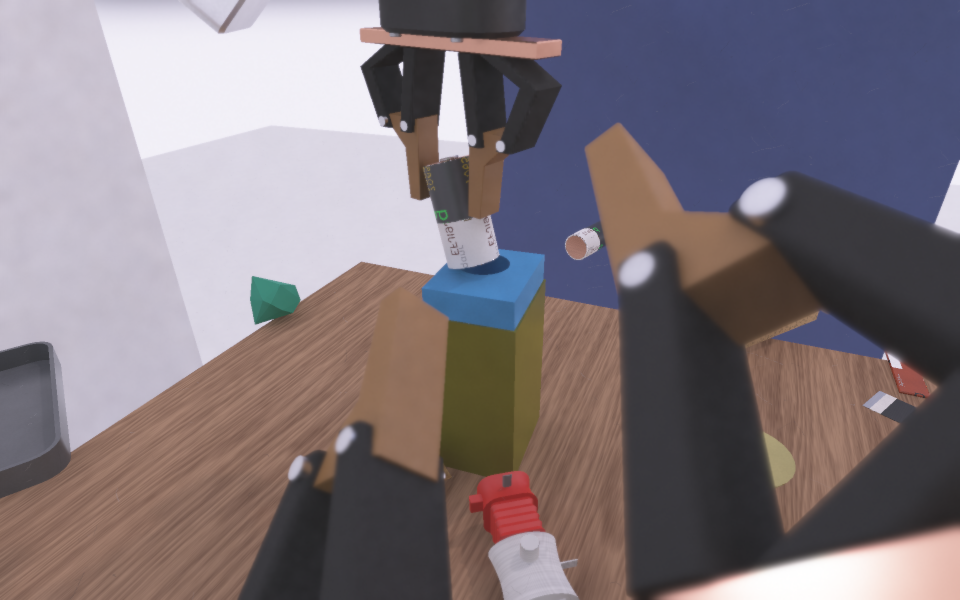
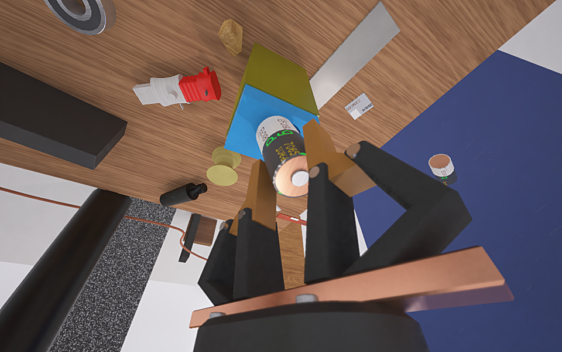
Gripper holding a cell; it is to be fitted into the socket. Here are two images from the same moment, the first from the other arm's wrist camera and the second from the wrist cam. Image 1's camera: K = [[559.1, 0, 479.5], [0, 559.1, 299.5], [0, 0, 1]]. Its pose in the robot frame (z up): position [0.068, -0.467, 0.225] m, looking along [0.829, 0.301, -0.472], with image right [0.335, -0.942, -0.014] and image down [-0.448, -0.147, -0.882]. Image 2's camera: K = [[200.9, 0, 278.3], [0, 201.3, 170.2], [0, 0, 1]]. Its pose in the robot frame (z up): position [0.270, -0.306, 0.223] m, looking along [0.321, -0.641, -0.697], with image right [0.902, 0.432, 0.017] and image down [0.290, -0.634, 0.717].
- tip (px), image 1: [473, 261]
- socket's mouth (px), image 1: [483, 263]
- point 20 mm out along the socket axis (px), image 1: [483, 226]
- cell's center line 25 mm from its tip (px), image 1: [461, 211]
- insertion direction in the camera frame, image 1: [0.01, 0.88, 0.47]
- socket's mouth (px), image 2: [282, 137]
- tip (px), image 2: [275, 134]
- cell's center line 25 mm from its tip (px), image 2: [285, 152]
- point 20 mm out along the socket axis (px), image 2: [283, 156]
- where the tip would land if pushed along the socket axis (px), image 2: [275, 131]
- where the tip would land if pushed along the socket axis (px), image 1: [473, 268]
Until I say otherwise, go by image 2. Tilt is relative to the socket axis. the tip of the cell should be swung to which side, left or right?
right
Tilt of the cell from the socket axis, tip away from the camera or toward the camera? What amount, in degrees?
away, 11°
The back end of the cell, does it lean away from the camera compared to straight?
No
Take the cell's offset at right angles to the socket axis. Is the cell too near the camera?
Yes
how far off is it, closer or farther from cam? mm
closer, 6 mm
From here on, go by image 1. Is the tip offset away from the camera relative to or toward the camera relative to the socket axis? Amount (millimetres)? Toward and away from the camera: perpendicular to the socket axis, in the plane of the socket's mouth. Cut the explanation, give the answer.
toward, 5 mm
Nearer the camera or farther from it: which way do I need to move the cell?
Farther from it.
